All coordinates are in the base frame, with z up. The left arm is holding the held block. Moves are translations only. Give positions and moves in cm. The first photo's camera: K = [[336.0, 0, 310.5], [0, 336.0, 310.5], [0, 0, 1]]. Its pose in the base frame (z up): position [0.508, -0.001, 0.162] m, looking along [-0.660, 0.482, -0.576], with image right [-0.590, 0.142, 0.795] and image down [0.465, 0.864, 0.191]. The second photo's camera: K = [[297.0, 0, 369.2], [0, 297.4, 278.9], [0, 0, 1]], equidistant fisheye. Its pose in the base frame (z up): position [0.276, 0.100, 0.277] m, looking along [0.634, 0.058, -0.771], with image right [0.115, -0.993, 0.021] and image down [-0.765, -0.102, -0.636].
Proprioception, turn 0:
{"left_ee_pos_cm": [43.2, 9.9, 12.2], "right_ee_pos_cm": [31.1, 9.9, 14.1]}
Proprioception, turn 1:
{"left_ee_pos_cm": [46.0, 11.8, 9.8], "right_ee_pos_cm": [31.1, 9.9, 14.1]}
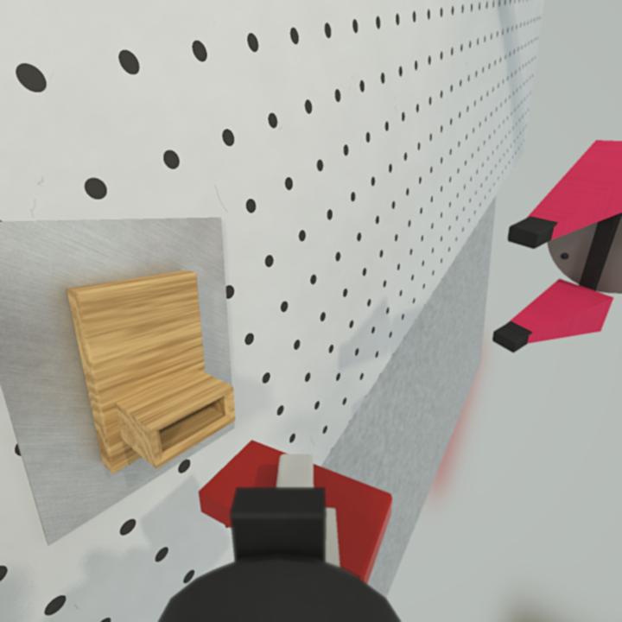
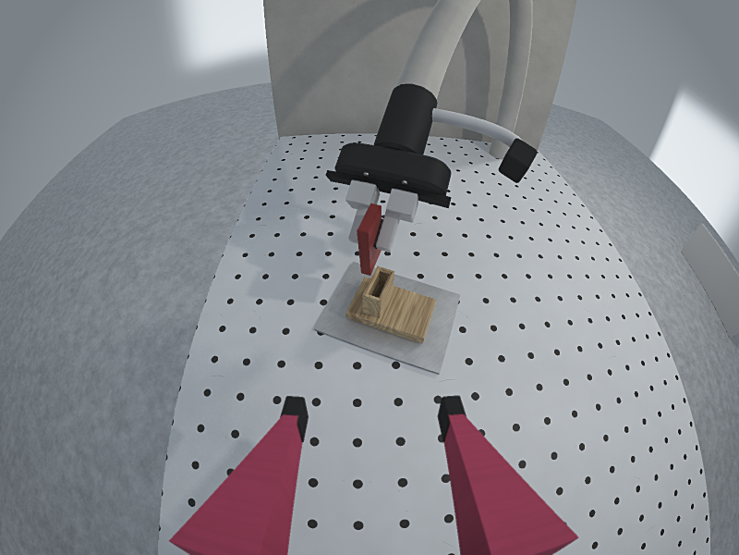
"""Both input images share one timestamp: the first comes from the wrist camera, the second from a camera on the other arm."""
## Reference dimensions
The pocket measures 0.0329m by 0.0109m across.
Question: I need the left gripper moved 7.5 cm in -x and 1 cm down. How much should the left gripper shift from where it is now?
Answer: [-7.5, 0.0, -1.0]

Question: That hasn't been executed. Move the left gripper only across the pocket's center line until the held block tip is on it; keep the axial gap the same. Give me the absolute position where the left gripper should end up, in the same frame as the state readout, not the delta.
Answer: [45.4, 10.9, 9.8]

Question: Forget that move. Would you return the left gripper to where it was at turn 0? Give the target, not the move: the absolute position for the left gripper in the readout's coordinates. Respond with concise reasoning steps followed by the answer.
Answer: Now at [46.0, 11.8, 9.8]
Move by [-2.8, -1.9, 2.4]
x: 46.0 - 2.8 = 43.2
y: 11.8 - 1.9 = 9.9
z: 9.8 + 2.4 = 12.2
=> [43.2, 9.9, 12.2]
